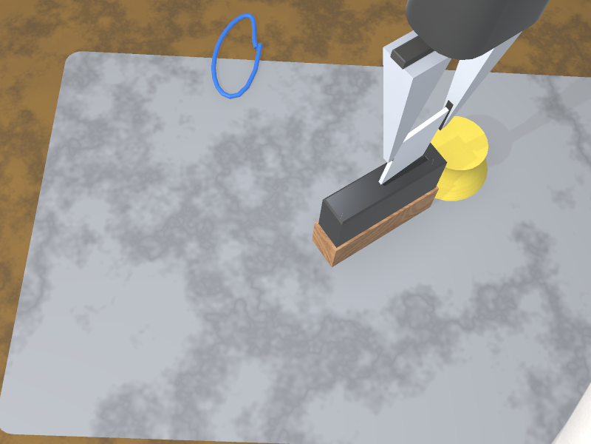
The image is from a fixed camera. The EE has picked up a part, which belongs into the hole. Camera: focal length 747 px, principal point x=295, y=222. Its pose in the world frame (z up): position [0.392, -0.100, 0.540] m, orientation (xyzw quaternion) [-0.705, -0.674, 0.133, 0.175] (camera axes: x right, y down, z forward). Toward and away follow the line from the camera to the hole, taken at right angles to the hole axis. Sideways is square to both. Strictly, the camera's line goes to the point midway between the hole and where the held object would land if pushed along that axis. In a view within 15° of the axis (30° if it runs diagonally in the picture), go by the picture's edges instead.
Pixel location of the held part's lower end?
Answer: x=400, y=168

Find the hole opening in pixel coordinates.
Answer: x=404, y=170

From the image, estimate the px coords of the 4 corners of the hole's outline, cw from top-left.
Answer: x=380, y=181, x=424, y=155, x=428, y=159, x=384, y=185

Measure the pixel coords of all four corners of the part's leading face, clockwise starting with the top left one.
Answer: x=378, y=181, x=420, y=151, x=422, y=155, x=381, y=184

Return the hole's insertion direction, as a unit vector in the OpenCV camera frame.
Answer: [-0.05, 0.43, 0.90]

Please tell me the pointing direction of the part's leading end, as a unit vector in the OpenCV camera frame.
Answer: [-0.05, 0.29, 0.96]

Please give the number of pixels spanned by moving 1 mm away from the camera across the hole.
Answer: 1.2

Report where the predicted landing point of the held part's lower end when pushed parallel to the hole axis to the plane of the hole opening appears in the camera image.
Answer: x=400, y=170

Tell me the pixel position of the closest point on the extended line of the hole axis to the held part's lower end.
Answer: x=405, y=168

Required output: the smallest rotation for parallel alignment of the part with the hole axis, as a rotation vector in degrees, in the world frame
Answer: [0, -9, 0]

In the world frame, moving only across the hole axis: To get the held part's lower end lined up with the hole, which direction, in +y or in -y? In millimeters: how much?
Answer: +y, 3.5 mm

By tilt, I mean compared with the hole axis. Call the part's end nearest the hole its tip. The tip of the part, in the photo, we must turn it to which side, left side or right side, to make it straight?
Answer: right

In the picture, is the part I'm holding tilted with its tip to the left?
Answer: Yes

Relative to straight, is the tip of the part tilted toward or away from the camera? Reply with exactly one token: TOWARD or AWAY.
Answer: AWAY

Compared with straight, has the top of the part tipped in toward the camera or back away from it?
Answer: It has tipped 8 degrees in toward the camera.

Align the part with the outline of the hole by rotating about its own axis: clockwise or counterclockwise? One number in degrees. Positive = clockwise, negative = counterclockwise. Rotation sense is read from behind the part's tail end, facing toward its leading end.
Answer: +4

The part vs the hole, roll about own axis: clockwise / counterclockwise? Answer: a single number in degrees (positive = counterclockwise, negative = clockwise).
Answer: +4

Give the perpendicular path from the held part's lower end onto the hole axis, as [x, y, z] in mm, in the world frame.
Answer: [0.2, 3.5, 0.0]

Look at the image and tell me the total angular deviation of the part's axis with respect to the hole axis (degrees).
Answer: 9°
